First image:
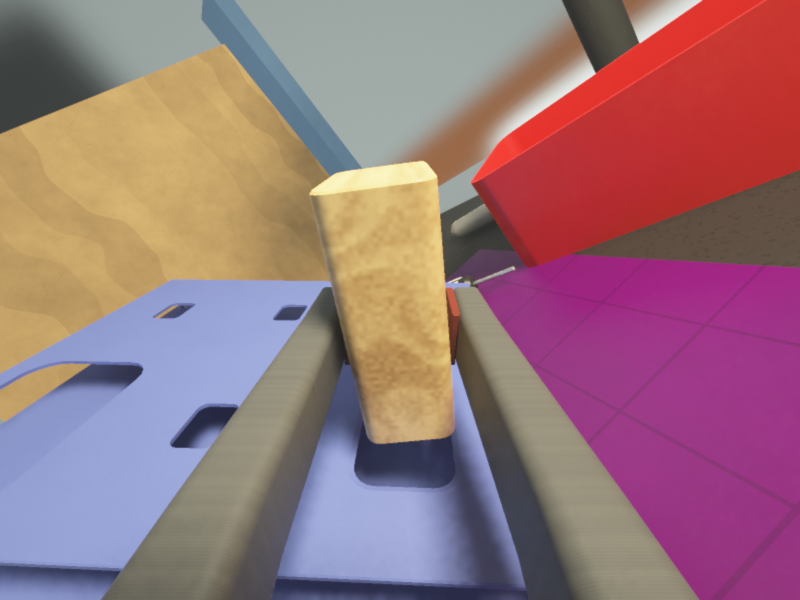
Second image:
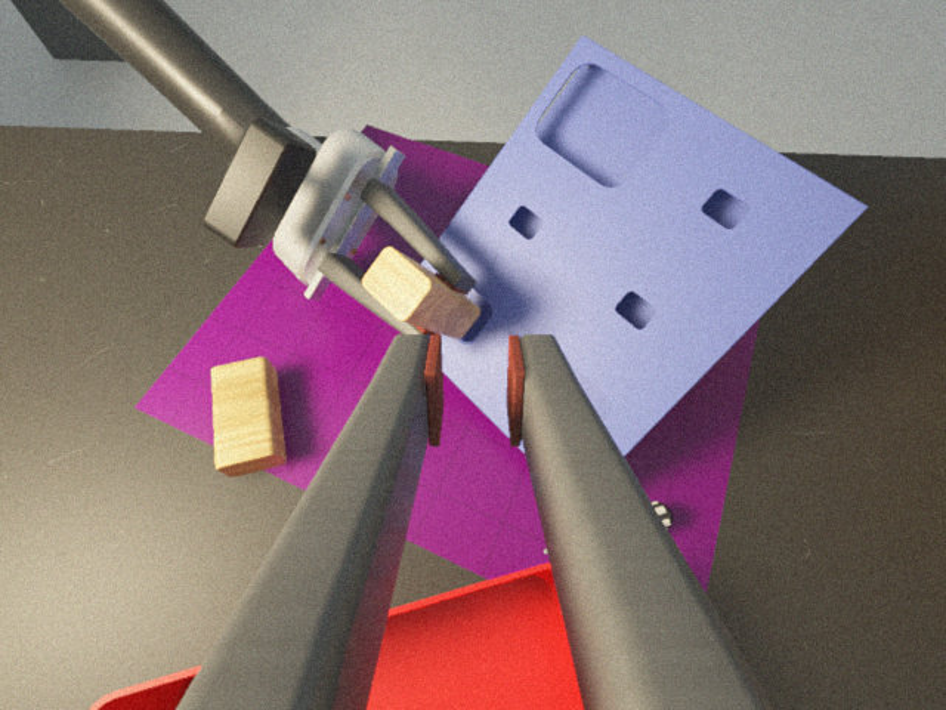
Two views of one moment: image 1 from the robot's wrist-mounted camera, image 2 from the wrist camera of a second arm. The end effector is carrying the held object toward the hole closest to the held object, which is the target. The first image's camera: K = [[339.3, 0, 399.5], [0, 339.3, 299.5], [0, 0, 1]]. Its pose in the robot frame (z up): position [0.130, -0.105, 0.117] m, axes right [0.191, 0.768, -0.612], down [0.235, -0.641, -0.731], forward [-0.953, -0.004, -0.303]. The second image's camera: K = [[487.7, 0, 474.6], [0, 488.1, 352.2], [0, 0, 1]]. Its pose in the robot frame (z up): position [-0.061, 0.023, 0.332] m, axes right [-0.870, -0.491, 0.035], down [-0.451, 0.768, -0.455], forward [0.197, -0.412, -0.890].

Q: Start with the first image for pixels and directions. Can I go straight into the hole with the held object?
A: No. Swing the held object's rear end 7° right and 2° farther from the camera, pivoting on its tip. Twist it 2° clockwise, as seen from its rear end. Then slide it straight in.
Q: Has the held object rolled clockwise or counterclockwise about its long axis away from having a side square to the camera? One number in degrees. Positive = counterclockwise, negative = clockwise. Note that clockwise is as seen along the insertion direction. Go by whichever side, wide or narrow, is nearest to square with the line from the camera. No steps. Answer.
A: -4
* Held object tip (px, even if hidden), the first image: x=409, y=396
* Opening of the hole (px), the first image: x=405, y=430
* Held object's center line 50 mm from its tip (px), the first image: x=388, y=255
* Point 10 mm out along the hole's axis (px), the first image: x=405, y=407
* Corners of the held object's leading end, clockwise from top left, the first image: x=375, y=366, x=441, y=359, x=455, y=436, x=367, y=444
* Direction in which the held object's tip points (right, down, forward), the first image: [0.13, 0.89, 0.45]
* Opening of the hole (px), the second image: x=460, y=308
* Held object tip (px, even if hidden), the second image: x=451, y=309
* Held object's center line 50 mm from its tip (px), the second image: x=414, y=292
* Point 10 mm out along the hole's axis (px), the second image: x=453, y=307
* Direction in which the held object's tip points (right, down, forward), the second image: [0.37, 0.12, 0.92]
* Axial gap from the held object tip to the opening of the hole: 14 mm
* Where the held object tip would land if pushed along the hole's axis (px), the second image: x=460, y=311
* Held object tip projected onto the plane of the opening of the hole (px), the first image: x=409, y=427
